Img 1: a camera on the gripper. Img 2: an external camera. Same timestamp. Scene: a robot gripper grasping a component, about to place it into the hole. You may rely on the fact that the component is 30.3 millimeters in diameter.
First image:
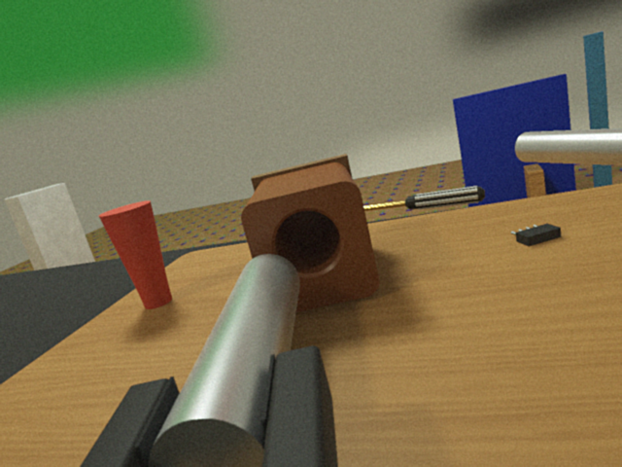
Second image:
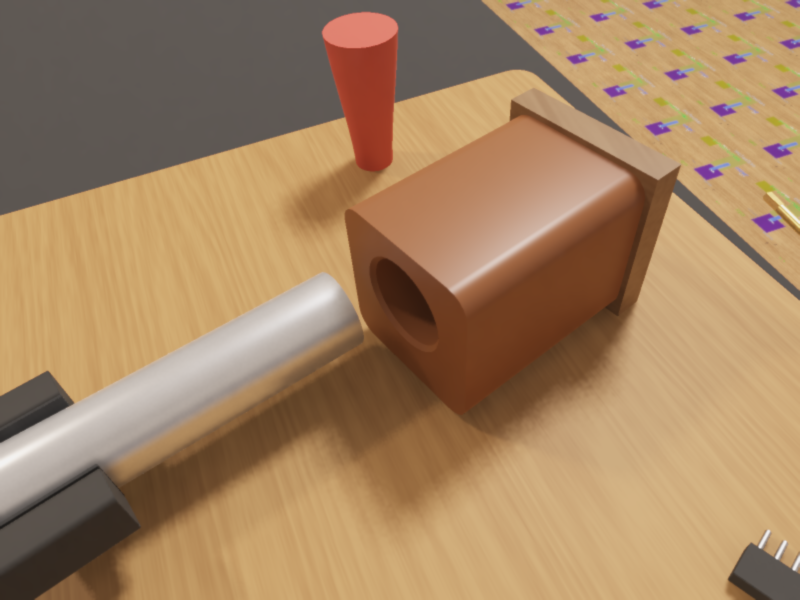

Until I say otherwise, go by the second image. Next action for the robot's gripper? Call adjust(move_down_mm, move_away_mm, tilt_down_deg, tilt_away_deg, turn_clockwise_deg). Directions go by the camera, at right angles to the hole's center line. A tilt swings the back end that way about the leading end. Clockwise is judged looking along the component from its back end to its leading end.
adjust(10.7, -23.1, 2, -1, 0)
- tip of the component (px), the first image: (270, 282)
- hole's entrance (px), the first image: (307, 243)
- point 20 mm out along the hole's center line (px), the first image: (307, 255)
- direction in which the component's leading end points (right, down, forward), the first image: [0.03, -0.27, 0.96]
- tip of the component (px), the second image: (340, 308)
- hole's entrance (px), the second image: (402, 305)
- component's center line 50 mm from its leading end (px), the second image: (218, 377)
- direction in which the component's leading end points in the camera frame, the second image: [0.80, -0.47, 0.37]
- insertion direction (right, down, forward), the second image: [0.78, -0.50, 0.38]
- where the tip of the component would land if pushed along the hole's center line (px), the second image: (367, 292)
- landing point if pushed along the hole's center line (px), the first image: (272, 273)
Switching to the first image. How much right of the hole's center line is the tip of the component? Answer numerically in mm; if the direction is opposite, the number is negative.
-16.9
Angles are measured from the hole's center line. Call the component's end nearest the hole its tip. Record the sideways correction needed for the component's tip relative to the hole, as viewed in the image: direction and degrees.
Left, 2°
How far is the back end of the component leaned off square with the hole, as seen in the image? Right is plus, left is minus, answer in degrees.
-2°
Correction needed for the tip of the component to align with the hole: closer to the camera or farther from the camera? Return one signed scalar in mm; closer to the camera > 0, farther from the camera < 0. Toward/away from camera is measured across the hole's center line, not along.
+19.0
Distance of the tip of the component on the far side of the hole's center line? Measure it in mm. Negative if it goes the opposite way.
+19.0
